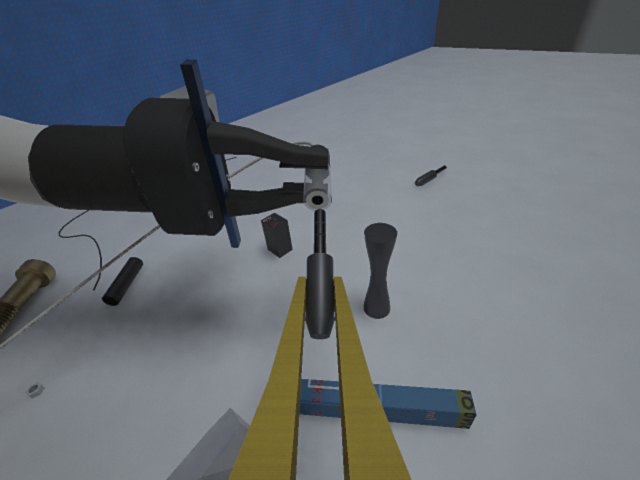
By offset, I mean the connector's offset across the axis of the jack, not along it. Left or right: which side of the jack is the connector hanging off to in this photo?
right

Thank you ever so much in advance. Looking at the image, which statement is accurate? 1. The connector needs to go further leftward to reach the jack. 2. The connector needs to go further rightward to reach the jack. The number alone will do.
1

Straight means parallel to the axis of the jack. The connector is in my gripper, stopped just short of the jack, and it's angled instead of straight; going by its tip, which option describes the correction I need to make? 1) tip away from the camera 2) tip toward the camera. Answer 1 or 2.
1

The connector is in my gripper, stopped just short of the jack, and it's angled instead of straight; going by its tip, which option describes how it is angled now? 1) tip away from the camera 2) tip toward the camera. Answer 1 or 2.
2
